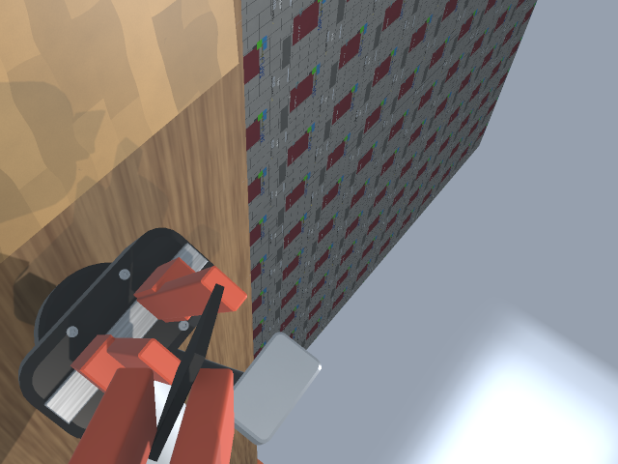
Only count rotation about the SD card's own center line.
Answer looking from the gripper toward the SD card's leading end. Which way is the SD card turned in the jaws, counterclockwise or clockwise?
Clockwise
